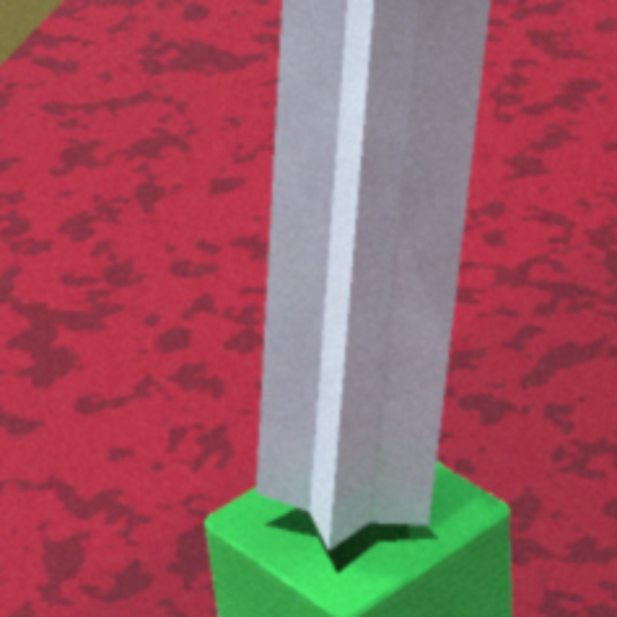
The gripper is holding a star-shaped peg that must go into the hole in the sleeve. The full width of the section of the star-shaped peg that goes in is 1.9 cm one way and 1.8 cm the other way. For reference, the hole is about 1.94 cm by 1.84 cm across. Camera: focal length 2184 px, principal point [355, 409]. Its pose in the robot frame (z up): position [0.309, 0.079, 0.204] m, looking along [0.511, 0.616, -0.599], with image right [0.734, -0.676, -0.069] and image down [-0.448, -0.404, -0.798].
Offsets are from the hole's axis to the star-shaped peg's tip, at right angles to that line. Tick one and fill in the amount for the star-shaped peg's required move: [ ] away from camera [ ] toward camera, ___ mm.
Toward camera, 1 mm

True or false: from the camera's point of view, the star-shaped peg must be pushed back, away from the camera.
False

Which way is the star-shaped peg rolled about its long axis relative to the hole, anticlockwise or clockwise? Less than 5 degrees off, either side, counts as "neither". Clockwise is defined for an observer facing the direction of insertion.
neither

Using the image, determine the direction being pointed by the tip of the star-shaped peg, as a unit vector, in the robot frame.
[-0.09, 0.11, -0.99]

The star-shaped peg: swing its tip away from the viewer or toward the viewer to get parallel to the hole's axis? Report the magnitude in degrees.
1 degree toward

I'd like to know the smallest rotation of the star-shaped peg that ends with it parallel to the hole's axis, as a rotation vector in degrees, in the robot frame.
[-6, -5, 0]

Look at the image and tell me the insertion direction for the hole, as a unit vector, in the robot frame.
[0.00, 0.00, -1.00]

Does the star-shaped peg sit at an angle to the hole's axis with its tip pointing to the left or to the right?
left

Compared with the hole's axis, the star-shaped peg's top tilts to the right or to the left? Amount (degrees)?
8 degrees right

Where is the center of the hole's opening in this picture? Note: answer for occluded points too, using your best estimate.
[356, 513]

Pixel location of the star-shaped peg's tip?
[347, 491]

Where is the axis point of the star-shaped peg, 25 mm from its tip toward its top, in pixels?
[363, 303]

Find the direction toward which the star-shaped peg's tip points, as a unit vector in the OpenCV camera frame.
[-0.07, 0.79, 0.61]

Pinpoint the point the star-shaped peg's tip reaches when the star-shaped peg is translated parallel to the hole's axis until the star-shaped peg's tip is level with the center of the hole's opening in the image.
[349, 508]

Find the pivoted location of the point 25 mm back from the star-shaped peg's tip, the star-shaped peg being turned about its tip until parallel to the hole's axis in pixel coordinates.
[330, 300]
